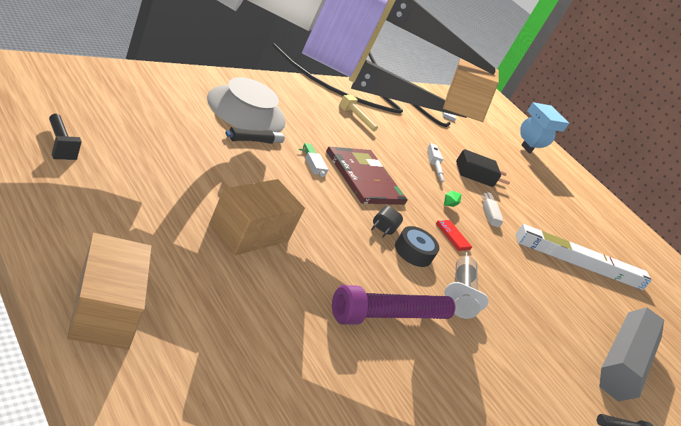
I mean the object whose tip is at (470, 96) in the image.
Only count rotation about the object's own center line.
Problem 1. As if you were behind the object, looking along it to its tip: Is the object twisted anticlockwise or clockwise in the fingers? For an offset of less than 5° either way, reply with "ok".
Clockwise
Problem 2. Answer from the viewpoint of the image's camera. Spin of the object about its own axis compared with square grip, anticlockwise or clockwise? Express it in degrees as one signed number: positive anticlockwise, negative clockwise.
10
